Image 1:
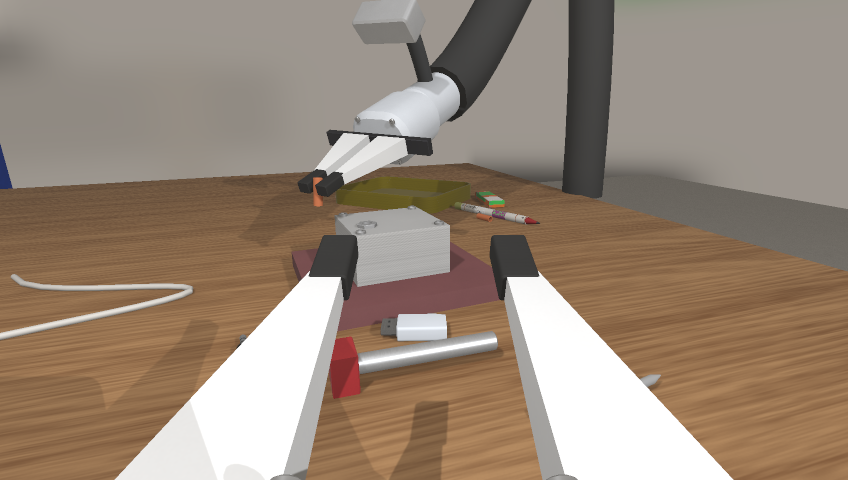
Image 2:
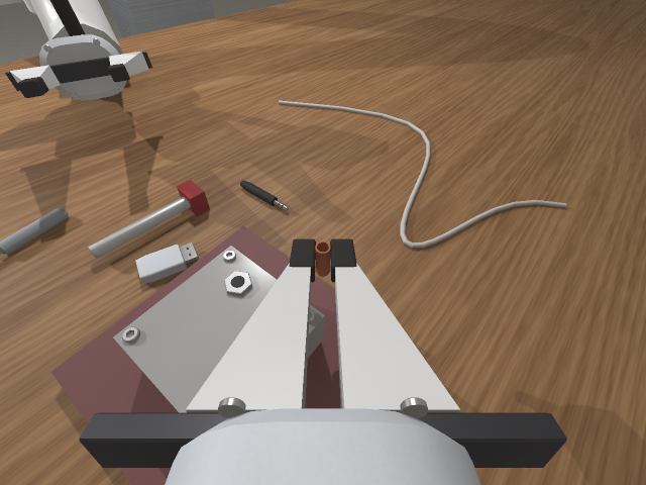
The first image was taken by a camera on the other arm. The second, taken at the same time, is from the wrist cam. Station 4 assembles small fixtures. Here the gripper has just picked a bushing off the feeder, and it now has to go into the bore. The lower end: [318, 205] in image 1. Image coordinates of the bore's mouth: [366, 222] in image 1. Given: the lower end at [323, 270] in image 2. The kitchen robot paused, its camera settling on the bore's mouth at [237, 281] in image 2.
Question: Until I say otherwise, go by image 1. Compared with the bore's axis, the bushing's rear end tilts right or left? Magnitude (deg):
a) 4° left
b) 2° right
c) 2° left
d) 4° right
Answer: d
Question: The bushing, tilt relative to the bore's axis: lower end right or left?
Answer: Left
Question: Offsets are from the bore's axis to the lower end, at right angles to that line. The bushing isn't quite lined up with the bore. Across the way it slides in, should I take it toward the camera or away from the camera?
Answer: toward
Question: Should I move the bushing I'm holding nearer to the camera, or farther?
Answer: I should move it nearer.
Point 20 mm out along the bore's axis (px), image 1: [365, 193]
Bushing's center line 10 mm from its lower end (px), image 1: [318, 191]
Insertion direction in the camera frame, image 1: [0.02, 0.96, 0.28]
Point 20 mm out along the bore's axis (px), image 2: [230, 257]
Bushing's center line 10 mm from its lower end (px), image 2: [323, 259]
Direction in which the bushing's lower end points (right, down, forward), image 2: [0.00, 0.59, 0.81]
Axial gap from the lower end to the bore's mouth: 8.7 mm
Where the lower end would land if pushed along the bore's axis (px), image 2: [322, 280]
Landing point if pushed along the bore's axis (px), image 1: [319, 217]
